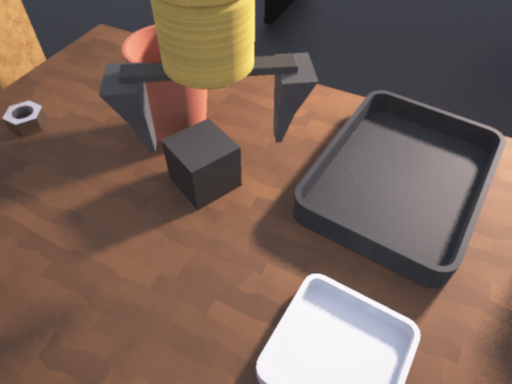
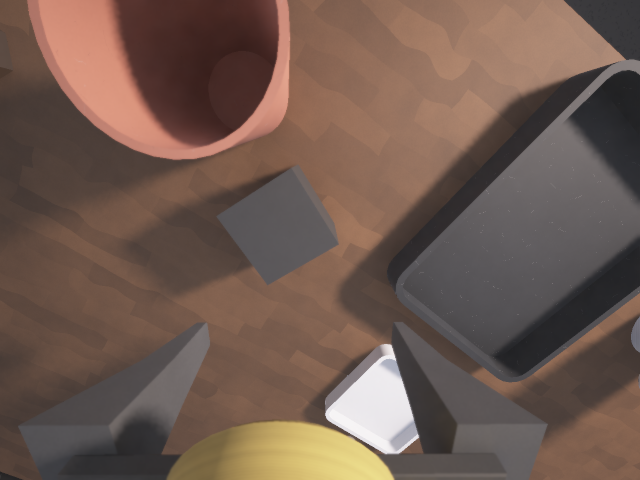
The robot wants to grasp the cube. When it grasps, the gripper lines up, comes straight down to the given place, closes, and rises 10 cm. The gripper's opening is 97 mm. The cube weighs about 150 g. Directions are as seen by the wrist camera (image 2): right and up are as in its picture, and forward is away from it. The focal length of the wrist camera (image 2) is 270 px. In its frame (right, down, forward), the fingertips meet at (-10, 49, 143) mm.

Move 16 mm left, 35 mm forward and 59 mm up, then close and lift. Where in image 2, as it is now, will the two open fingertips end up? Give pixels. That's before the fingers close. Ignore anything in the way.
(206, 224) and (354, 224)

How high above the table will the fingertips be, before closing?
45 mm

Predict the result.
It's held firmly, and lifts cleanly.
